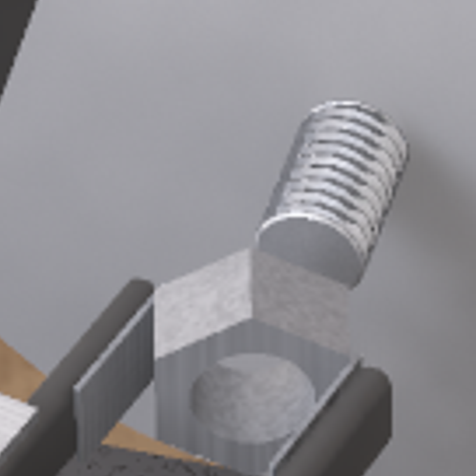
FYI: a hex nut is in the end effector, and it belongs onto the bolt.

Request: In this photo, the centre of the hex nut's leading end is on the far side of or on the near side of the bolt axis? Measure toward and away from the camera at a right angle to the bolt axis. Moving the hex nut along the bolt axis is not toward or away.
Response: Far side
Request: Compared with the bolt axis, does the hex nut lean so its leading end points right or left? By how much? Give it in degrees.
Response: 16 deg left
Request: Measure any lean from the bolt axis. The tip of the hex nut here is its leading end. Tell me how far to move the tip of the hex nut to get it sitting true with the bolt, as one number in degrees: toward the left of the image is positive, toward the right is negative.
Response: -16°
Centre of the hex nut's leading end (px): (251, 326)
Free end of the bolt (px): (308, 257)
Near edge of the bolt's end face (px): (322, 222)
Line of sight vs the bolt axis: 45 deg
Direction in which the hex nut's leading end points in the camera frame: [-0.02, -0.62, 0.78]
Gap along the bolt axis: 1.37 cm
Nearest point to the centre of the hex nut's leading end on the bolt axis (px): (281, 325)
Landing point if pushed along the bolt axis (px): (278, 258)
